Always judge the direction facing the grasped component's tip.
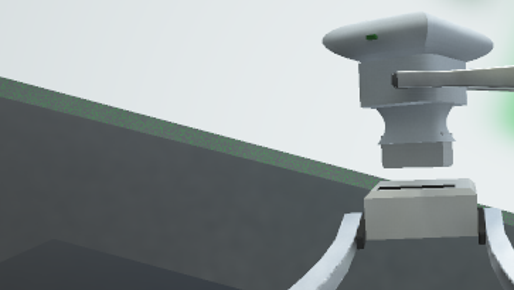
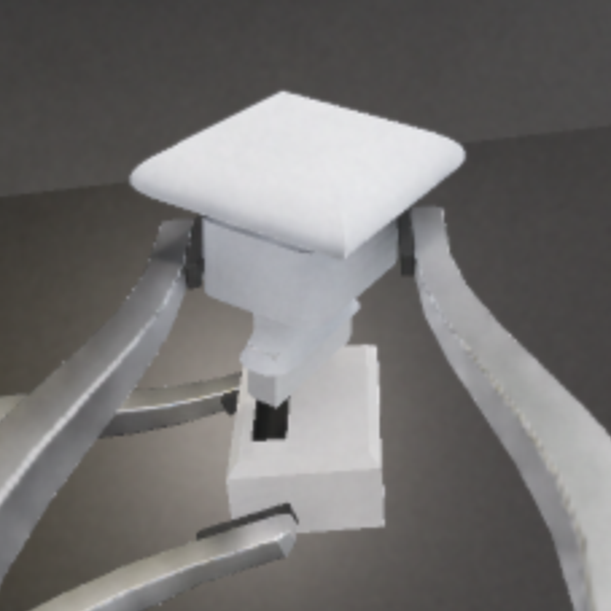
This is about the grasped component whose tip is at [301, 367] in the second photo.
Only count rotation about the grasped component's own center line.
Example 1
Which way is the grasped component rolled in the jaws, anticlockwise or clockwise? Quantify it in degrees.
Anticlockwise, 31°

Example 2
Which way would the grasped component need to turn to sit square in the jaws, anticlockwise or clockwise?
Clockwise
